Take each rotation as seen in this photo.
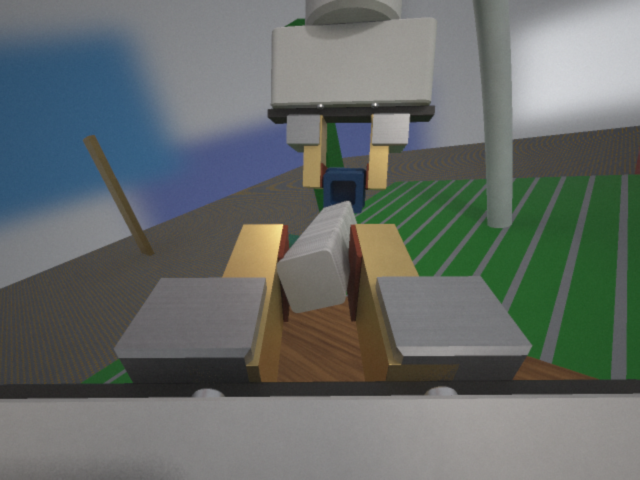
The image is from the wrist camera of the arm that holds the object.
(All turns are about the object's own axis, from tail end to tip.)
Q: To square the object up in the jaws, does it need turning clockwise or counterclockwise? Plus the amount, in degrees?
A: Clockwise, 18.5°

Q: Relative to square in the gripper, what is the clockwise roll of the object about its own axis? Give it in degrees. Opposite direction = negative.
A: -18.5

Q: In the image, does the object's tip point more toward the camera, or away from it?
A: Away
